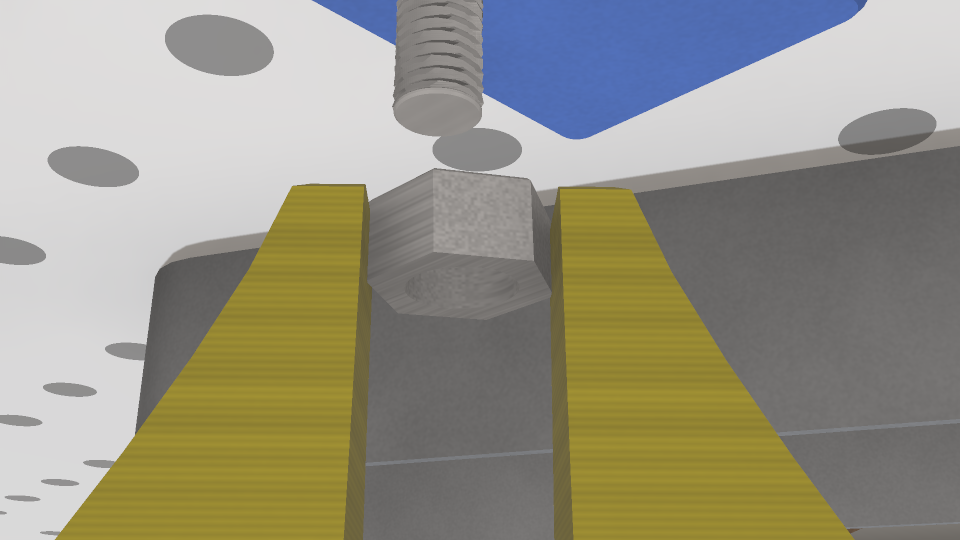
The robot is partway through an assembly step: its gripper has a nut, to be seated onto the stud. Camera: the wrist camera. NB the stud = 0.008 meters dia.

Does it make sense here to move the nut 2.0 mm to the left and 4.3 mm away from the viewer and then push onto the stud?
Yes. It's already straight, so go ahead.
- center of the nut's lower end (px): [460, 208]
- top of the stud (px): [437, 115]
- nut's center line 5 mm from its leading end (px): [461, 266]
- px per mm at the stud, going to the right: 11.6
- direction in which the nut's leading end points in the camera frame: [-0.02, -0.92, 0.38]
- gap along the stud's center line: 10.9 mm
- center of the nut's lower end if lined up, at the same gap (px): [435, 230]
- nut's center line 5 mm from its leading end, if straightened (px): [460, 266]
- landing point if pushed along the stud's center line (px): [462, 89]
